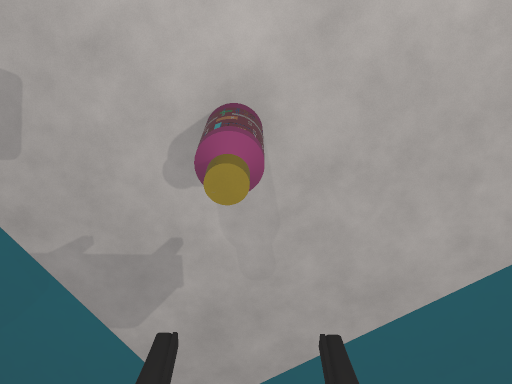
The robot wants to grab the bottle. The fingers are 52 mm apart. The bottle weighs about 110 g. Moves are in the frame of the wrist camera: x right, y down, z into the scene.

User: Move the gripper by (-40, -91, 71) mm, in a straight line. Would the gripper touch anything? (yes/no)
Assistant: no
